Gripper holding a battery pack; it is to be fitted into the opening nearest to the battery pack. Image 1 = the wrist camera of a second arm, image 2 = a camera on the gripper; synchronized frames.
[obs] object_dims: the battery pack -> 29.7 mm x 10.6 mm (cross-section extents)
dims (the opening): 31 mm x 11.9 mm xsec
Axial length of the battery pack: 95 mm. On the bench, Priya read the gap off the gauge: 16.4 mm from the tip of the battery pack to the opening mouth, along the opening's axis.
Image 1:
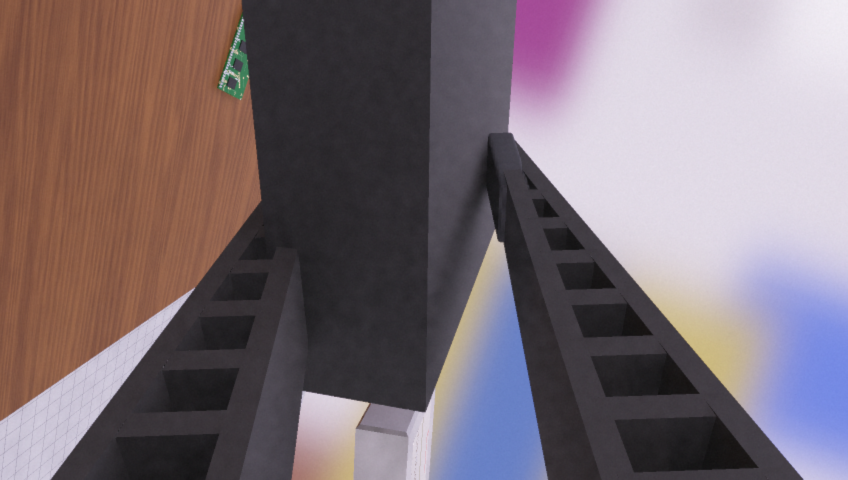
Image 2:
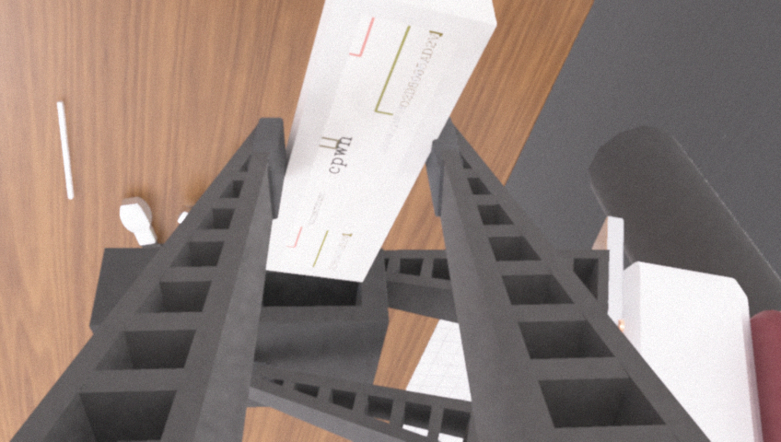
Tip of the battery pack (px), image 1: x=399, y=393
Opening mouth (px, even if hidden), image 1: x=399, y=329
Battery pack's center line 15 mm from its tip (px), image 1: x=396, y=454
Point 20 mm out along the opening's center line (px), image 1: x=400, y=407
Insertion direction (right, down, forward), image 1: [0.01, -0.89, -0.46]
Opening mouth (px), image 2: x=311, y=289
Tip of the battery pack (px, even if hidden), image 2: x=311, y=260
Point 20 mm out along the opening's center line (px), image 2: x=313, y=254
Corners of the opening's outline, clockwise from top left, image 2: x=261, y=272, x=360, y=272, x=362, y=305, x=259, y=306
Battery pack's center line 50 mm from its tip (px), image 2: x=356, y=147
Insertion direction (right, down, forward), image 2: [-0.12, 0.58, 0.81]
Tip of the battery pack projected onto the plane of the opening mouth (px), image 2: x=310, y=288
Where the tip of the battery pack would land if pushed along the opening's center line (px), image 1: x=399, y=329
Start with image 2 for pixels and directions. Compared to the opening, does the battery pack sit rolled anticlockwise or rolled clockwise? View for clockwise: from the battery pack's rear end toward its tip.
Clockwise
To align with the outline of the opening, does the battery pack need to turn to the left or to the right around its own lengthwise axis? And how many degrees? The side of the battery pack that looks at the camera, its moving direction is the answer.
Right, 2.4 degrees
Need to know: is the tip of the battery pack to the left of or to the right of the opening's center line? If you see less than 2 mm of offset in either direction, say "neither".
neither
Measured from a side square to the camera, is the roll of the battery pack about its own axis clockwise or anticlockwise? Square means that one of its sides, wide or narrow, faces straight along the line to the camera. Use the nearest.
Anticlockwise
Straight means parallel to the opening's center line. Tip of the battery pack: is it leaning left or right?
Left.
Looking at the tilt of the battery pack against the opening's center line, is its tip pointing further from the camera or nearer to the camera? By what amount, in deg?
Nearer, 1.0 degrees
